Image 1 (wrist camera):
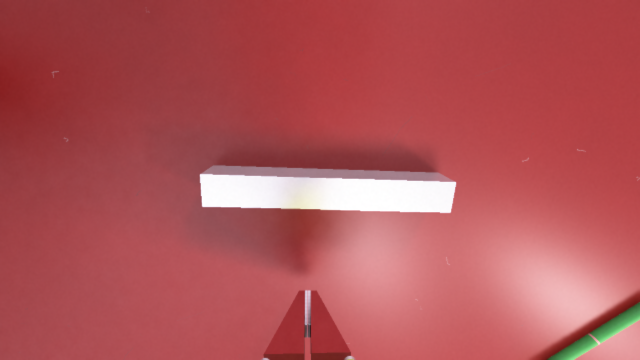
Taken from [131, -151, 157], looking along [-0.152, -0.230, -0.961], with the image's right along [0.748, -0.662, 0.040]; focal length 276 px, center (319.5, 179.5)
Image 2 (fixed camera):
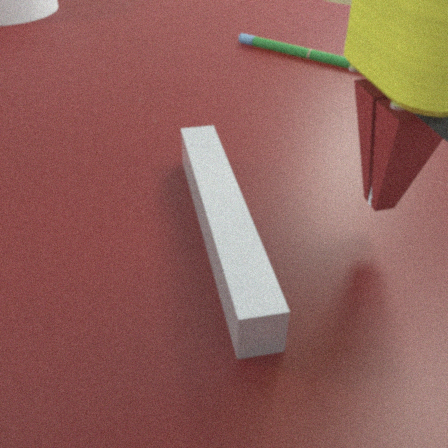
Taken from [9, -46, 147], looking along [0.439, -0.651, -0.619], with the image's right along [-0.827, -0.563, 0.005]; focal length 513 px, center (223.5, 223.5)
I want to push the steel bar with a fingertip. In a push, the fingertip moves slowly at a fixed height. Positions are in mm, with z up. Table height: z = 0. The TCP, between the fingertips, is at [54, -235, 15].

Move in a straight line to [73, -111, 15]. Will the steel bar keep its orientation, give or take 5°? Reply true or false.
false

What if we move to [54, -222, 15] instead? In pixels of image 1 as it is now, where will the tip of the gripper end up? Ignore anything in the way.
[293, 282]

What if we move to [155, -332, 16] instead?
[531, 298]

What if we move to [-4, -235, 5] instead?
[243, 336]
